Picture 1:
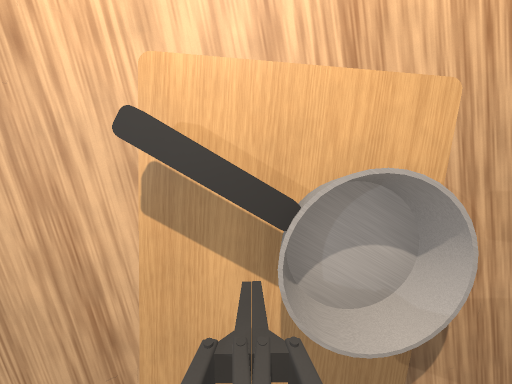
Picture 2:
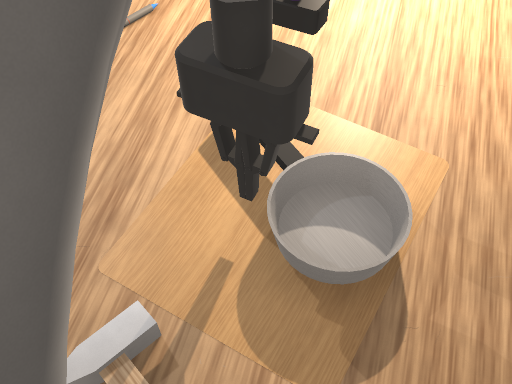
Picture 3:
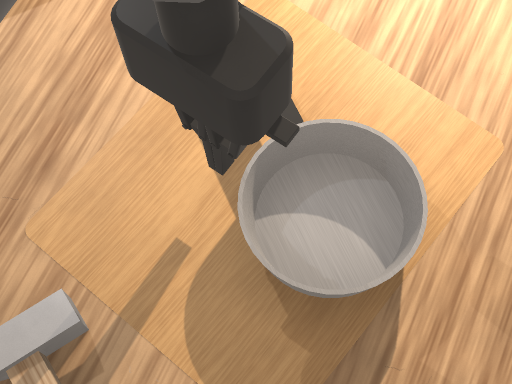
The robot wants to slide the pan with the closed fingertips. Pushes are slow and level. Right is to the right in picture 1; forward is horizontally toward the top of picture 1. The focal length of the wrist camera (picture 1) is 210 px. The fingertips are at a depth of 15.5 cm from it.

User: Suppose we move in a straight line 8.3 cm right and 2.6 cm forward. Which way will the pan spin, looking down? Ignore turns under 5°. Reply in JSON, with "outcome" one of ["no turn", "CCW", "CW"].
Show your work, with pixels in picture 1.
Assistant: The push goes from (251, 291) to (365, 256).
In picture 1, it goes mostly right.
The center of mass is at (348, 246). Projected to the push's height, it's at (361, 257).
The push's line passes through the center of mass.
Pushing right, through the center of mass, slides it with almost no turn.
Answer: {"outcome": "no turn"}
